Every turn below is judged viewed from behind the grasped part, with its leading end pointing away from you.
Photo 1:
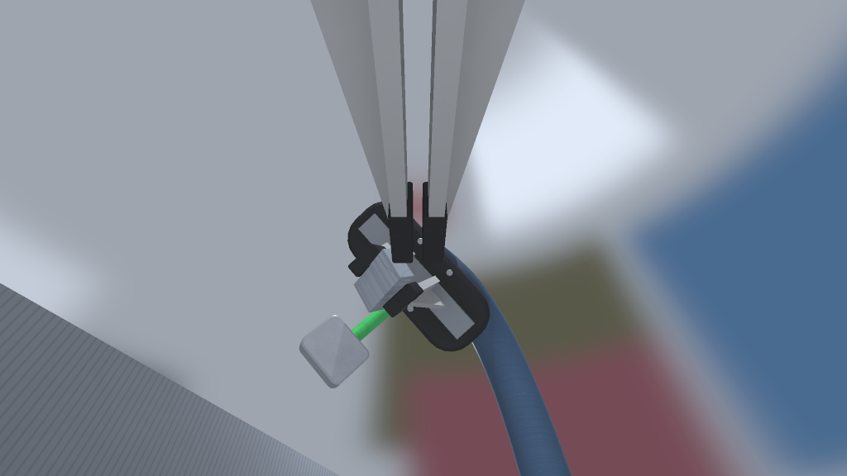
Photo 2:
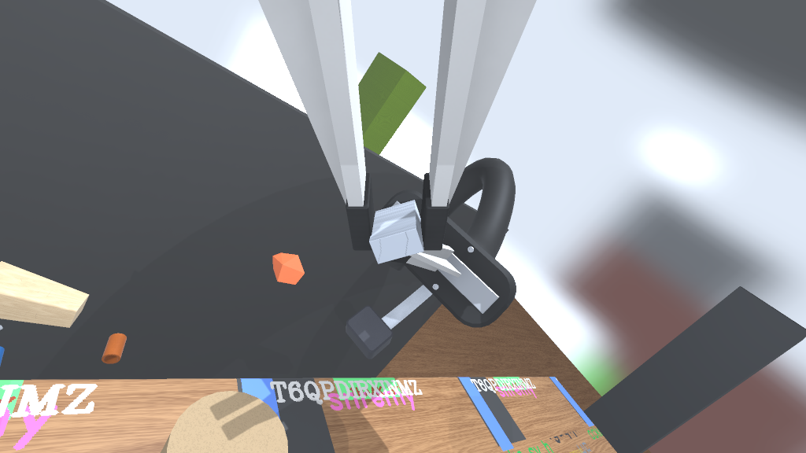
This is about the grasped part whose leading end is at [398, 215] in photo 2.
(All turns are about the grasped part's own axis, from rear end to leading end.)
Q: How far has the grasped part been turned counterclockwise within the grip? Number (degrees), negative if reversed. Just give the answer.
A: 18.1
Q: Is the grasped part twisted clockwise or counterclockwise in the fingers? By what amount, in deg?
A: Counterclockwise, 18.1 deg
